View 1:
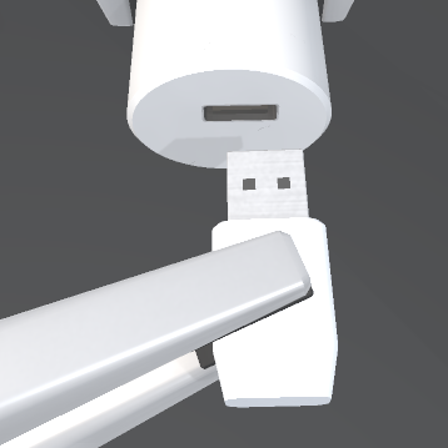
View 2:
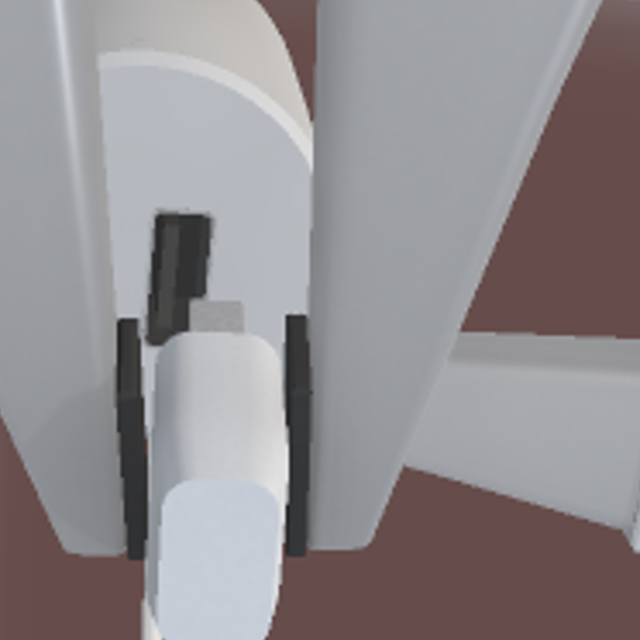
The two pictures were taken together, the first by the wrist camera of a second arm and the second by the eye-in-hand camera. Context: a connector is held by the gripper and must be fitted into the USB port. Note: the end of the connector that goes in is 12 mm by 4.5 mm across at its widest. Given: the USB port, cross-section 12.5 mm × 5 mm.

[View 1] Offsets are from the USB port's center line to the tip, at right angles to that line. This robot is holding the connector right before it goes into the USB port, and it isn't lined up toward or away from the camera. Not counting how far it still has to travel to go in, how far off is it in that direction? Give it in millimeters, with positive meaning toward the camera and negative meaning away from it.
+2.8 mm
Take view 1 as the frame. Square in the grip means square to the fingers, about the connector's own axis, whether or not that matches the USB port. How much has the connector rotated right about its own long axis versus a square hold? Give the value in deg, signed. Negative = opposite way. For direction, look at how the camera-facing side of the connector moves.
4.3
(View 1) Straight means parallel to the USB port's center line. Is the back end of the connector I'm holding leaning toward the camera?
No.
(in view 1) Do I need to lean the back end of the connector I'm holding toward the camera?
Yes.
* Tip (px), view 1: (264, 155)
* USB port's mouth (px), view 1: (240, 113)
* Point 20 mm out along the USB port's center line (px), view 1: (244, 225)
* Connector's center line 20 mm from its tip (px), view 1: (271, 285)
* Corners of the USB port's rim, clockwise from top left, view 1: (203, 106), (277, 104), (276, 119), (204, 121)
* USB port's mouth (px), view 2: (178, 281)
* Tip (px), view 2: (212, 365)
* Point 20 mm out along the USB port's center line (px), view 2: (186, 374)
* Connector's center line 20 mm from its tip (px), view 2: (214, 472)
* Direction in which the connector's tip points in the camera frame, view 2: [0.00, -0.47, 0.88]
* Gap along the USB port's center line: 9.7 mm
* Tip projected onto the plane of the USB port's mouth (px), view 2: (207, 321)
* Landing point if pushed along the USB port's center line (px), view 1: (261, 103)
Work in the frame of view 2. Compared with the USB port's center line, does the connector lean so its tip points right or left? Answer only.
Right
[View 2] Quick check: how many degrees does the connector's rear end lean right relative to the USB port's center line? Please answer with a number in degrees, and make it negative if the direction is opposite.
-2.3
